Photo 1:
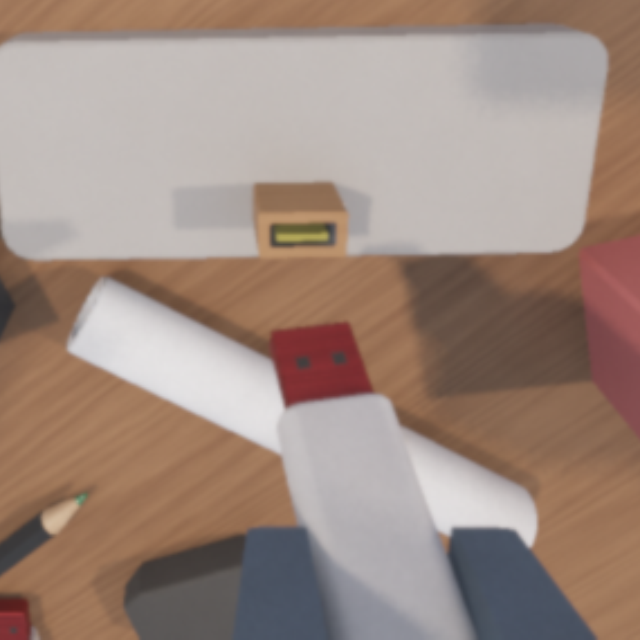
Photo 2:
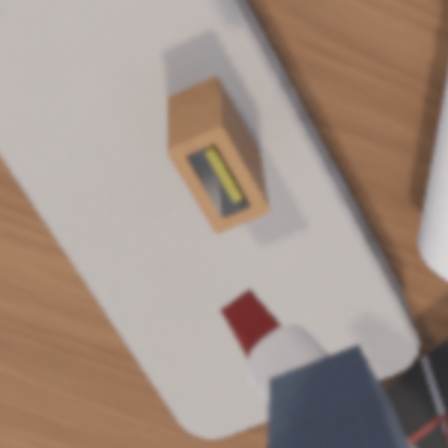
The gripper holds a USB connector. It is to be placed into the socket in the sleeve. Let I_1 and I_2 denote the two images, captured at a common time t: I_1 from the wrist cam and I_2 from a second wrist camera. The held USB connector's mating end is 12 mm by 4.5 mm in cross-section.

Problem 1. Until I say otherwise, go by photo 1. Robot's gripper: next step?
Tilt the USB connector's back end 25 degrees closer to the camera, pivoting on its tip. Move the USB connector 3.5 mm right and 1.2 mm closer to the camera. Then push it straight in.
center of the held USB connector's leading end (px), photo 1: (308, 333)
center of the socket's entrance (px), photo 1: (303, 234)
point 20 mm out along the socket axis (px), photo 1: (321, 293)
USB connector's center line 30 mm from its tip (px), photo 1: (377, 565)
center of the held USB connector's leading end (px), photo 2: (256, 338)
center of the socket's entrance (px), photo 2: (218, 181)
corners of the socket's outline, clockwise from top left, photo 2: (184, 156), (215, 142), (252, 207), (222, 219)
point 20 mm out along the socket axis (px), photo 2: (226, 281)
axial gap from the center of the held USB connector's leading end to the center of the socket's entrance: 27.3 mm
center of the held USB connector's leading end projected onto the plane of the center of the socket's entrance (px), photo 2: (240, 192)
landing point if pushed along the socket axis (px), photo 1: (286, 245)
